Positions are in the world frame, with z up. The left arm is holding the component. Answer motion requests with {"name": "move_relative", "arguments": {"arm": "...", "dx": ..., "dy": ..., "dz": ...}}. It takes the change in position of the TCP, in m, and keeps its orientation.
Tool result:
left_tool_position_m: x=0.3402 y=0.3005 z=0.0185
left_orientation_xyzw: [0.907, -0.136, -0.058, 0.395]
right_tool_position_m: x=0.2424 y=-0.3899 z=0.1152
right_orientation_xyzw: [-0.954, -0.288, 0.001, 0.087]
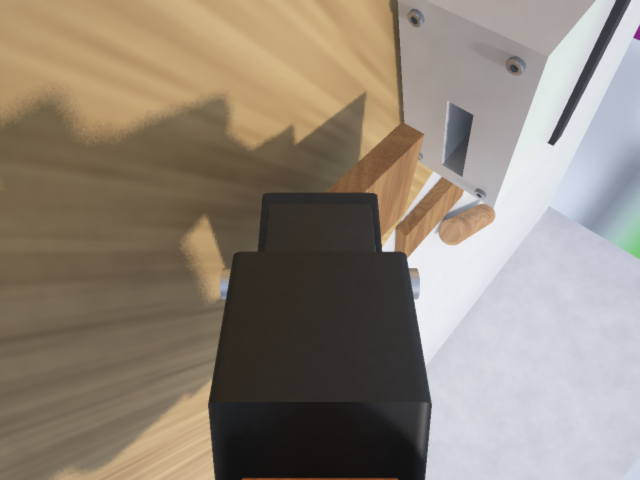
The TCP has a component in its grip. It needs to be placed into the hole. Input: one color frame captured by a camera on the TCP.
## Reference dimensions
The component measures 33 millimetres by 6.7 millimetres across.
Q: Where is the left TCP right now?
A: x=0.3402 y=0.3005 z=0.0185
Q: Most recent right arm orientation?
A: [-0.954, -0.288, 0.001, 0.087]
